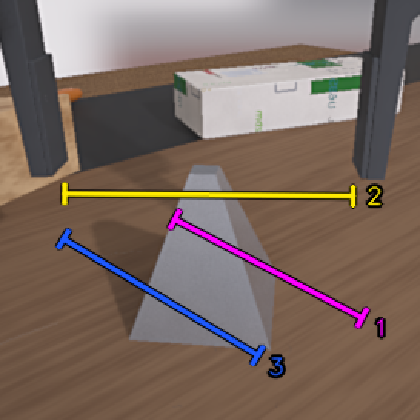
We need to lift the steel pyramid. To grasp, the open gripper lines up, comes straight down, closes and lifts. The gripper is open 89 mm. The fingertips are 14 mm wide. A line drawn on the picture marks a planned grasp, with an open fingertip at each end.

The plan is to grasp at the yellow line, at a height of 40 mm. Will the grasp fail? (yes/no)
no
